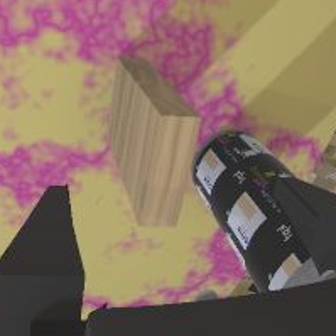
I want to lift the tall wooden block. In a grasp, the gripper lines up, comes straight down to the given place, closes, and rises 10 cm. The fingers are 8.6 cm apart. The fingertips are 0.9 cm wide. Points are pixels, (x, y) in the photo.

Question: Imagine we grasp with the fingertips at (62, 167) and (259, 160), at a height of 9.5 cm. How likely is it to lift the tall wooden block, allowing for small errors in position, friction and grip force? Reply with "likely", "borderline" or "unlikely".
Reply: borderline
